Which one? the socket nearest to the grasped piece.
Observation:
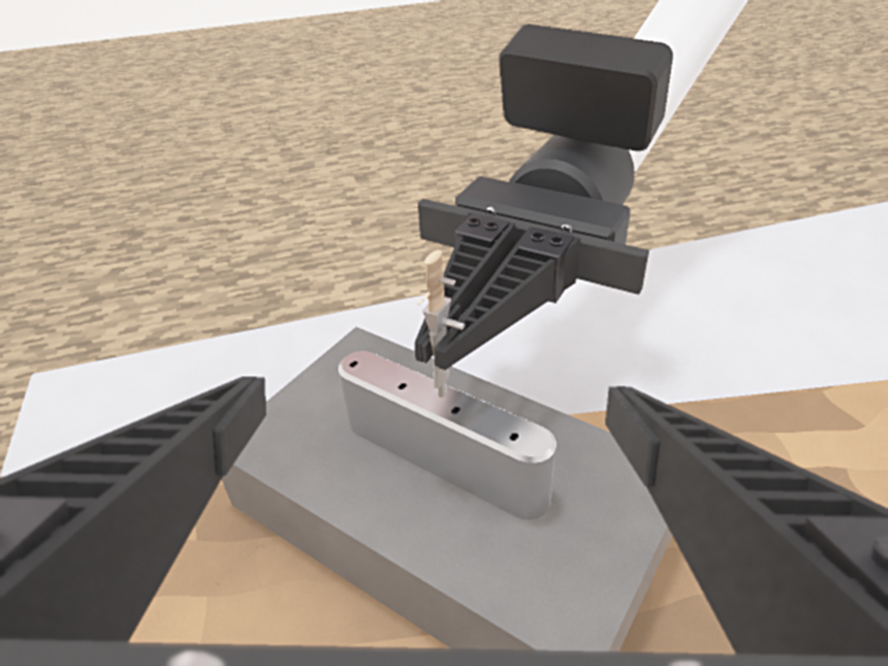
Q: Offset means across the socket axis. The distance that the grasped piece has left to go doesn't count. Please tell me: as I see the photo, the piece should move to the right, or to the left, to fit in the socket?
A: To the right

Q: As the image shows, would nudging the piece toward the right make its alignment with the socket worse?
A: No

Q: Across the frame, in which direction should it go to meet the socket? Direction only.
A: right
